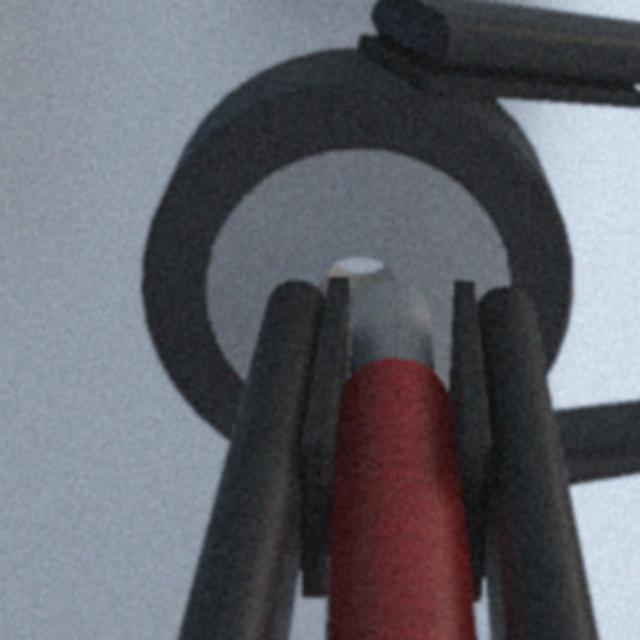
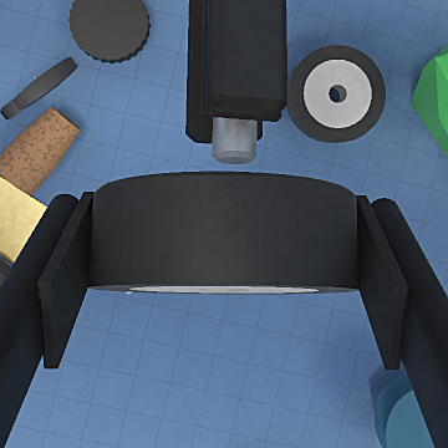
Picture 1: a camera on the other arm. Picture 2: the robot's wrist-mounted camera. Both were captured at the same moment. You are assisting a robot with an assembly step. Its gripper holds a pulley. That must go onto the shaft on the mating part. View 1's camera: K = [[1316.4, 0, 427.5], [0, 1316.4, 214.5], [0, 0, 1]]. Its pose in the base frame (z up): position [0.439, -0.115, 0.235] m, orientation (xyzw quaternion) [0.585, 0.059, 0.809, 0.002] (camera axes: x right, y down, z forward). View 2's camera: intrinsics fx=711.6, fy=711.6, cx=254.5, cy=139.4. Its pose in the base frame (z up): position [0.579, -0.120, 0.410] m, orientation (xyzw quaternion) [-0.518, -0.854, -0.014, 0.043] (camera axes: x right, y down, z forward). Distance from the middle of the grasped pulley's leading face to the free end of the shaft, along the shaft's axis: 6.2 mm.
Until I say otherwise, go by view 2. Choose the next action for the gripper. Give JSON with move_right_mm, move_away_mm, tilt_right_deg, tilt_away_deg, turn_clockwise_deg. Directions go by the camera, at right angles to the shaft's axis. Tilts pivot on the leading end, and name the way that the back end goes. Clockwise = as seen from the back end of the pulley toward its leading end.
{"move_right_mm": 1.4, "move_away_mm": -3.2, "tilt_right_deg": 0, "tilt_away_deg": 0, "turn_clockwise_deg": 0}
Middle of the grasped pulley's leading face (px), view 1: (359, 295)
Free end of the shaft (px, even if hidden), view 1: (390, 313)
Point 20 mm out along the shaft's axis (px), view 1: (388, 245)
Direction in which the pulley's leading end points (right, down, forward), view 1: [0.04, 0.34, -0.94]
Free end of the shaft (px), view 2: (234, 160)
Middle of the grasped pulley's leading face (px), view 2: (226, 195)
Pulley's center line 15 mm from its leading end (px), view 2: (224, 276)
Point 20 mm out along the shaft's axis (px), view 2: (232, 268)
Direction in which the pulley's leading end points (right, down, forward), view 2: [0.01, -0.97, 0.24]
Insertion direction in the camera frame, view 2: [0.01, -0.97, 0.24]
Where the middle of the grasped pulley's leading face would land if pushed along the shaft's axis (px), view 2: (226, 164)
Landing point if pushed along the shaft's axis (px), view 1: (358, 318)
